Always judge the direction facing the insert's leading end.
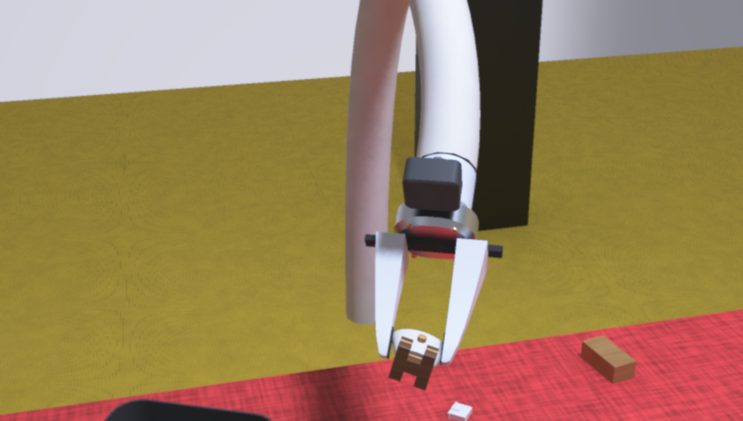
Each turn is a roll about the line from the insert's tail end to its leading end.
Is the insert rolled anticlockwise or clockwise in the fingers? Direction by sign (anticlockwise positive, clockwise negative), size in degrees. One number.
-14.1
